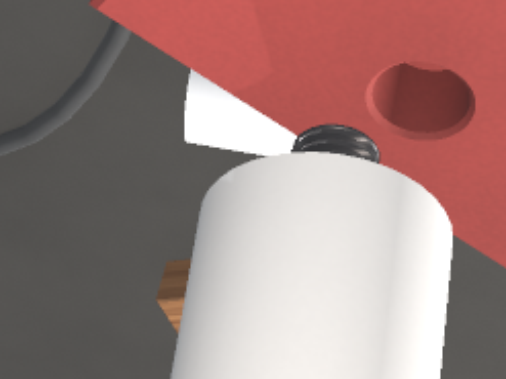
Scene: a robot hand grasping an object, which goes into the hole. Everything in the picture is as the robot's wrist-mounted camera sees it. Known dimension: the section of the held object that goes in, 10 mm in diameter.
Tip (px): (336, 150)
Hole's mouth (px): (420, 102)
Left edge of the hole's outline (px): (371, 93)
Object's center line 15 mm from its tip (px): (321, 261)
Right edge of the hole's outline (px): (468, 110)
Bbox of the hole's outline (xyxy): [371, 66, 469, 136]
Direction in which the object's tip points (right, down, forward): [0.14, -0.85, 0.51]
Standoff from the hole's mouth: 10 mm
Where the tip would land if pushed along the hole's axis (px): (349, 86)
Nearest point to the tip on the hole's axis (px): (409, 166)
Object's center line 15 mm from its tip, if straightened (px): (314, 253)
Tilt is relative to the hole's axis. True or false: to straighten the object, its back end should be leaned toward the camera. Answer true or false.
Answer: true
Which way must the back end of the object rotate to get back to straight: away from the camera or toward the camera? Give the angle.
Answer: Toward the camera, 4°
